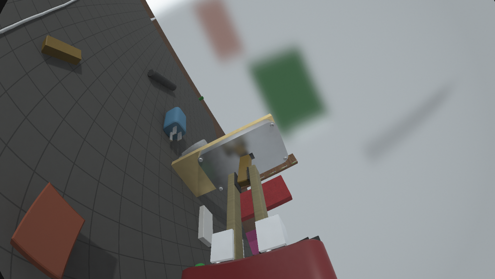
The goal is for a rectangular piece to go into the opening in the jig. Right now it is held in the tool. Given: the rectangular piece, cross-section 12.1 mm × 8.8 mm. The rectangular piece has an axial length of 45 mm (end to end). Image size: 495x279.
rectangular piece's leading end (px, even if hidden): (245, 157)
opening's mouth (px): (249, 157)
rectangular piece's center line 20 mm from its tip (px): (245, 168)
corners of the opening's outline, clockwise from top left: (243, 156), (252, 152), (255, 158), (246, 162)
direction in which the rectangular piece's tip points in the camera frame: [0.02, -0.53, 0.85]
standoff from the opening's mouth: 2.8 mm
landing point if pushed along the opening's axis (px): (245, 156)

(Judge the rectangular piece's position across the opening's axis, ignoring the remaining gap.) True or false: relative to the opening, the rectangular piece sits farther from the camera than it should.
False

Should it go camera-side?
No.

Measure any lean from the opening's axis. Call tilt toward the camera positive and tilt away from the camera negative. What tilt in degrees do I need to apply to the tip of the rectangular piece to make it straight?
-4.6°

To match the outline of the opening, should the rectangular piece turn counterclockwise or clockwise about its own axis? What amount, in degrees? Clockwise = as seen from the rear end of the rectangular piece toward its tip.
Unclear from this view: somewhere between 20.0° clockwise and 9.0° counterclockwise. A closer look or another angle would help.

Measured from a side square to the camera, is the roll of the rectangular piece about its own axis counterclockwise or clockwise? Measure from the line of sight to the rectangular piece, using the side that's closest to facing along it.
counterclockwise

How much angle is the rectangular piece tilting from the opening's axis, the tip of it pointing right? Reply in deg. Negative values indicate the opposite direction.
13.0
